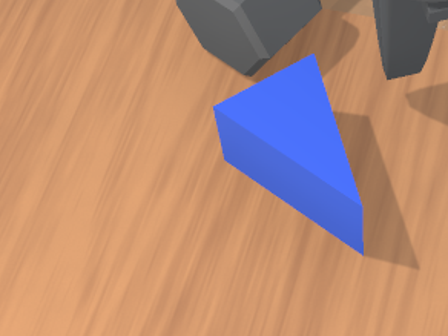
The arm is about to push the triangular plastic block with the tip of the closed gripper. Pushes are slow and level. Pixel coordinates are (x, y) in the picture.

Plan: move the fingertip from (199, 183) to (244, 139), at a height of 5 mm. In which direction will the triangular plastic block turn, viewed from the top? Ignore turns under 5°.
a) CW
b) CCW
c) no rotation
a
